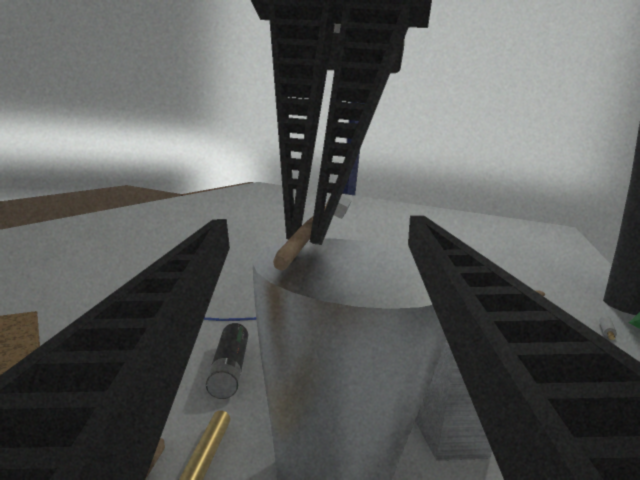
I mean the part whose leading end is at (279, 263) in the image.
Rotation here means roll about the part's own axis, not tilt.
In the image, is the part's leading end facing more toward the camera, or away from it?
toward
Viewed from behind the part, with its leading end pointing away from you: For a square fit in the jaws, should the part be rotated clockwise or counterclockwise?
clockwise
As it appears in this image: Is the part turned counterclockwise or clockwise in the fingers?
clockwise
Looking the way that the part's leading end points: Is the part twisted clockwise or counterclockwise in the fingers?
counterclockwise
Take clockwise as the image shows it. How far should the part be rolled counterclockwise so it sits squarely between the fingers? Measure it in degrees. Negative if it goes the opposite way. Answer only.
18
